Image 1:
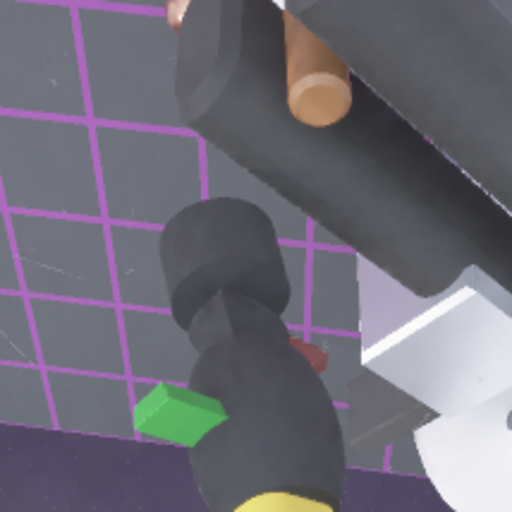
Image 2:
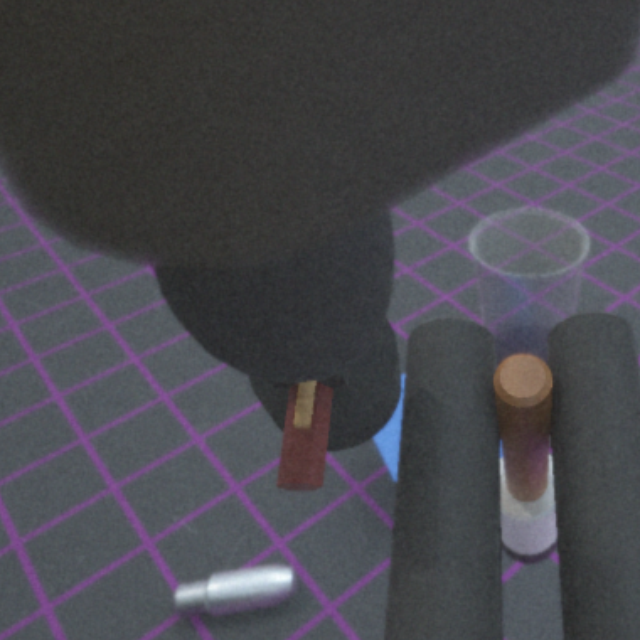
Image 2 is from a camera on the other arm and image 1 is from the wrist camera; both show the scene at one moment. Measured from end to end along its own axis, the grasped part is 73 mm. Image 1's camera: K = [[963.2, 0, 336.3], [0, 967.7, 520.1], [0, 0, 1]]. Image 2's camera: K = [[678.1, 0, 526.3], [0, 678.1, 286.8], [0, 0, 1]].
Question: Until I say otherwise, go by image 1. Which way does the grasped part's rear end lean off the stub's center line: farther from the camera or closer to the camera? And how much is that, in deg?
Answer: closer, 1°
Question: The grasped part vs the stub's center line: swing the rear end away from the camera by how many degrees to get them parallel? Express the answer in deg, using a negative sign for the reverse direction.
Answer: 1
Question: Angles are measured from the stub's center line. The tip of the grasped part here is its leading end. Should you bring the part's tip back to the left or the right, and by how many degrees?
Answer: The right, 10°
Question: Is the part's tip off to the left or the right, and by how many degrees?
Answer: The left, 10°
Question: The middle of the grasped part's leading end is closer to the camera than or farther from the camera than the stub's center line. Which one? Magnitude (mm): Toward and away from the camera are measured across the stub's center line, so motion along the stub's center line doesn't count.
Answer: farther, 17.1 mm
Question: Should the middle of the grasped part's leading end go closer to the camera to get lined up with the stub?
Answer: yes
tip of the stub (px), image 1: (320, 105)
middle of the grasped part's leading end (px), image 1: (217, 241)
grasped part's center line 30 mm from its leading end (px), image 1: (263, 436)
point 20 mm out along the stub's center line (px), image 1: (330, 239)
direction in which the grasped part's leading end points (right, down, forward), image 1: [-0.23, -0.86, 0.45]
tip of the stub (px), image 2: (522, 376)
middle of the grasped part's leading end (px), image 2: (336, 387)
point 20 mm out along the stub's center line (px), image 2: (519, 283)
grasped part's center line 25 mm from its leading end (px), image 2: (297, 285)
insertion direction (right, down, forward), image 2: [0.01, 0.56, 0.83]
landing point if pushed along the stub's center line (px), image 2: (344, 401)
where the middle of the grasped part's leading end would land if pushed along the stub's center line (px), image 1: (216, 218)
